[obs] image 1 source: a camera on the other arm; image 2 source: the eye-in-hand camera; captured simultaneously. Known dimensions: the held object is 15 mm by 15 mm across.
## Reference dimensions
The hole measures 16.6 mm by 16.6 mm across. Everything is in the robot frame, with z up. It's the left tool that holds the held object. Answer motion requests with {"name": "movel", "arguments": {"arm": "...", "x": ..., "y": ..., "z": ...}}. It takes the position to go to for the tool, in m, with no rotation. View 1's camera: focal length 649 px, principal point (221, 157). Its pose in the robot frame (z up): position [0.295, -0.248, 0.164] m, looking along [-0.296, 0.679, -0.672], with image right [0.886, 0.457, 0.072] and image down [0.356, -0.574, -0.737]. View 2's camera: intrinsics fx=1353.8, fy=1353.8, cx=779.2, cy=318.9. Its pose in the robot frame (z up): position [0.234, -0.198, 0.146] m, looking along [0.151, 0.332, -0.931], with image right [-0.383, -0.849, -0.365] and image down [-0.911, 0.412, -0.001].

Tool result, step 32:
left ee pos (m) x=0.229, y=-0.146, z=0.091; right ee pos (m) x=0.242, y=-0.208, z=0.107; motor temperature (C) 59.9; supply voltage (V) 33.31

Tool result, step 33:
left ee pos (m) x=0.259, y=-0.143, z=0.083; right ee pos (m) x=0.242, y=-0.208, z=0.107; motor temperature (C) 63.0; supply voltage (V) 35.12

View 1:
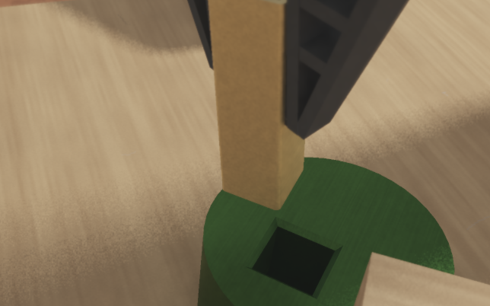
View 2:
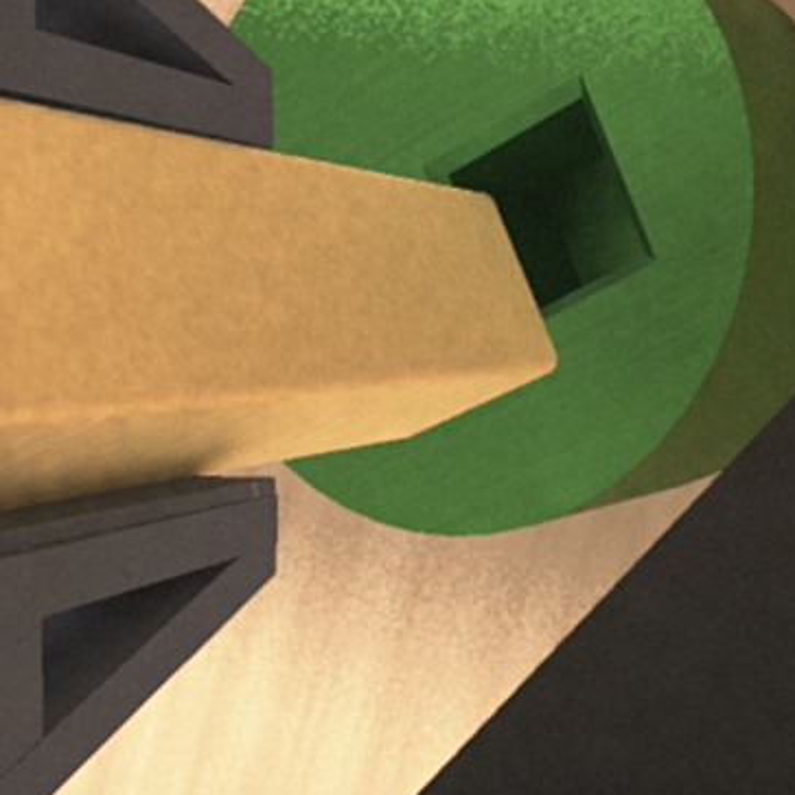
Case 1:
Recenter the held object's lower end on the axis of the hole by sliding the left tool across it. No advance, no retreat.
{"name": "movel", "arguments": {"arm": "left", "x": 0.271, "y": -0.142, "z": 0.083}}
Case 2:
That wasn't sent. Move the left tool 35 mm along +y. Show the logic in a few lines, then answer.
Now at x=0.259, y=-0.143, z=0.083
Move by x=0.000, y=0.035, z=0.000
x: 0.259 + 0.000 = 0.259
y: -0.143 + 0.035 = -0.108
z: 0.083 + 0.000 = 0.083
Answer: {"name": "movel", "arguments": {"arm": "left", "x": 0.259, "y": -0.108, "z": 0.083}}
